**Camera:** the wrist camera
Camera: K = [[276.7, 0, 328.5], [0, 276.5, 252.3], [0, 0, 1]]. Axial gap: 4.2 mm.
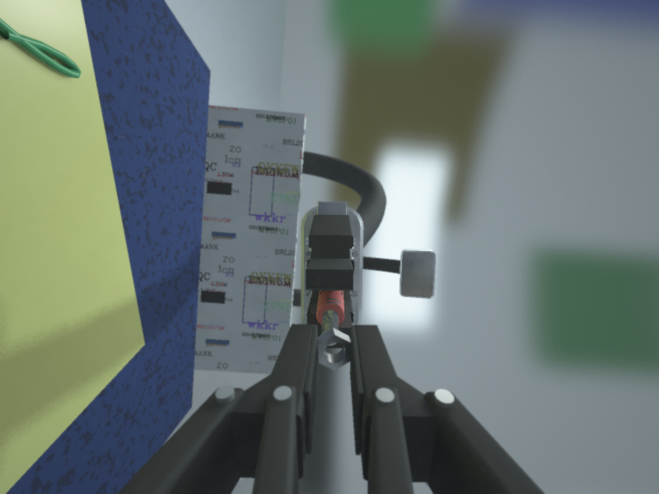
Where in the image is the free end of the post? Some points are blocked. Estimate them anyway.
(329, 338)

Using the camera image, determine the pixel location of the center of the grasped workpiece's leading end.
(333, 344)

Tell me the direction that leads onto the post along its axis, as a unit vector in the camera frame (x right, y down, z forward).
[0.02, -0.30, 0.95]

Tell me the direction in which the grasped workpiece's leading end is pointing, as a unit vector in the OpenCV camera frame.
[-0.10, -0.14, 0.98]

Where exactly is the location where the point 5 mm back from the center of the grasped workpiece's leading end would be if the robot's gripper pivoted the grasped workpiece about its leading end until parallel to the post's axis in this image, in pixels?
(332, 352)

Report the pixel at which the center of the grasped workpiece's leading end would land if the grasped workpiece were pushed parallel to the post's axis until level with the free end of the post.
(333, 338)

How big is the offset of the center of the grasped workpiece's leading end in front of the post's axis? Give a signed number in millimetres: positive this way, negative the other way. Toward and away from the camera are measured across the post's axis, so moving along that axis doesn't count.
0

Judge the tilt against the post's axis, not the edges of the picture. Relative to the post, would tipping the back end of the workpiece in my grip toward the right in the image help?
No

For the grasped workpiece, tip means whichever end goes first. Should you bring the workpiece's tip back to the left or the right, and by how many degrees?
The right, 7°

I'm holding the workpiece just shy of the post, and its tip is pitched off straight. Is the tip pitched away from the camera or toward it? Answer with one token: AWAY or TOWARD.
AWAY

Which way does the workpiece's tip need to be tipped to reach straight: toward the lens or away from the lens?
Toward the lens, by 9°.
